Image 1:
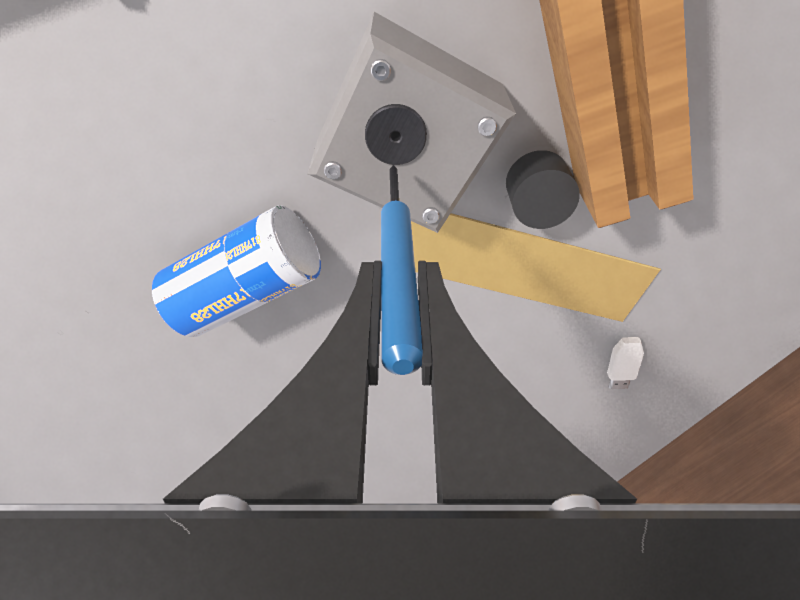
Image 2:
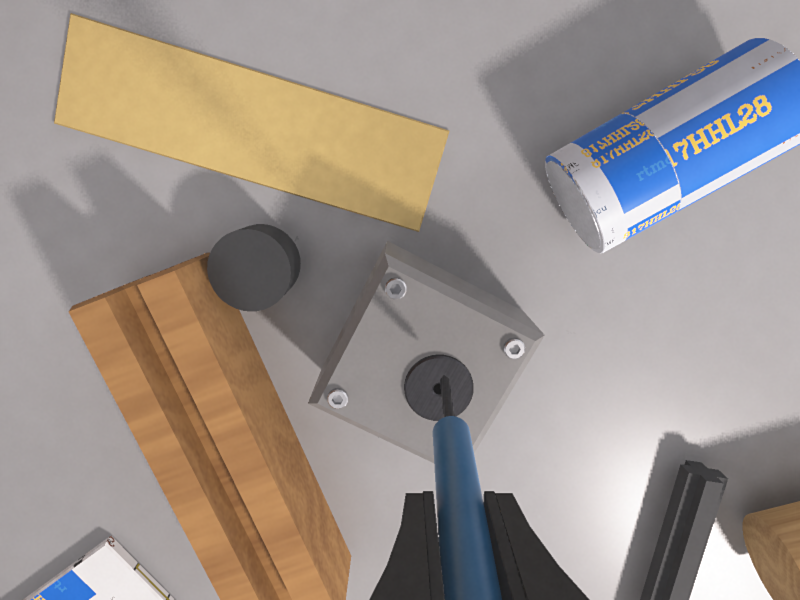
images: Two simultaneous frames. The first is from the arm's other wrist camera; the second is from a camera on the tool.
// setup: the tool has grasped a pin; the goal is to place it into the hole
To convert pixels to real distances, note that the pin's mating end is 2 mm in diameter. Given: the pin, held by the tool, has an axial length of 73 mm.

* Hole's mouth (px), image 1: (395, 136)
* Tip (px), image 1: (393, 165)
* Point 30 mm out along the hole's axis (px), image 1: (394, 193)
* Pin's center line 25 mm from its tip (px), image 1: (395, 212)
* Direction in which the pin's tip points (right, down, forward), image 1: [-0.03, -0.60, 0.80]
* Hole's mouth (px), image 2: (439, 389)
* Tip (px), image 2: (444, 375)
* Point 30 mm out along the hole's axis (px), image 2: (450, 455)
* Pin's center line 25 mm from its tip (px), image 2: (450, 431)
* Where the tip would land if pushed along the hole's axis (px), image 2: (442, 367)
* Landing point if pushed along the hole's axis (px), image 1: (393, 156)
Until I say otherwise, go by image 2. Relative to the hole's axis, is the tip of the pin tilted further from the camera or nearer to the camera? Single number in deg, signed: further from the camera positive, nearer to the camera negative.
-1
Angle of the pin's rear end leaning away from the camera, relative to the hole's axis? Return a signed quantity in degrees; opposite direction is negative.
1
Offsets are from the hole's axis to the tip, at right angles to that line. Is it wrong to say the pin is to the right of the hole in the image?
No
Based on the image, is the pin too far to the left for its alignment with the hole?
No
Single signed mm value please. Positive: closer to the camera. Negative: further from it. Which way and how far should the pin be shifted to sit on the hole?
-5.1
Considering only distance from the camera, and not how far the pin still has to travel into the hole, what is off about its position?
It is too close to the camera
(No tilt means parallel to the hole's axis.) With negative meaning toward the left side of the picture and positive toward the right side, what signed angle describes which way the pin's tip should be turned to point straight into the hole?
-2°
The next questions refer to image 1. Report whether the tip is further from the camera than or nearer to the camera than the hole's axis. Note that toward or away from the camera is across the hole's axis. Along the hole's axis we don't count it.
Further
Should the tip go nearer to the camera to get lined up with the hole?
Yes
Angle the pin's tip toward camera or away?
toward
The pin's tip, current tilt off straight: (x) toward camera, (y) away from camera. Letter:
y
